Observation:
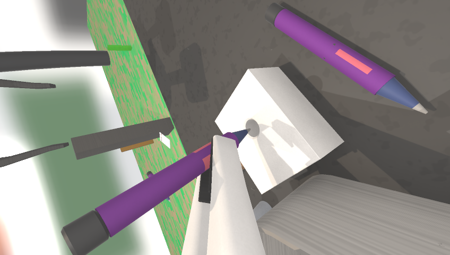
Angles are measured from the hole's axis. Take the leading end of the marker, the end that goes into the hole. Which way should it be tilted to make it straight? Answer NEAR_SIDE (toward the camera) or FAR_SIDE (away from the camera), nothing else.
NEAR_SIDE
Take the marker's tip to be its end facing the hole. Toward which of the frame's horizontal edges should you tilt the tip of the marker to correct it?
Toward the bottom edge
